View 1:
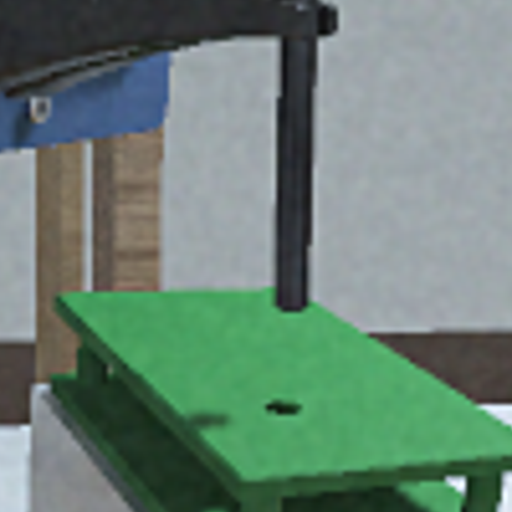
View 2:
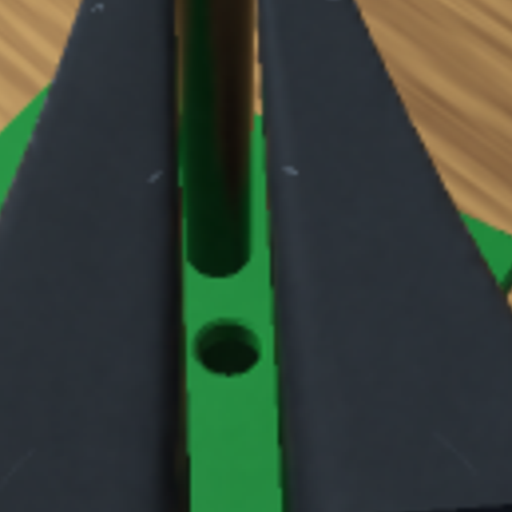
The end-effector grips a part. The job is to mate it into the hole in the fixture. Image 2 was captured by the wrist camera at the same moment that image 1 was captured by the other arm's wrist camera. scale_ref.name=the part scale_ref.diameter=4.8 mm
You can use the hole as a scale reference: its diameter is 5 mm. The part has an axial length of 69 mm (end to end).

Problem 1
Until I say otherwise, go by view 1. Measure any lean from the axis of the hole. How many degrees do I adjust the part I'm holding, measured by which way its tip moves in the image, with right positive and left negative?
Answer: -4°
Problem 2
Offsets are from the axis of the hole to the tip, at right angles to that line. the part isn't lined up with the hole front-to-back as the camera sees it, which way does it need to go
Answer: forward, toward the camera
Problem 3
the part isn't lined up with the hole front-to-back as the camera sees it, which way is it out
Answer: back, away from the camera
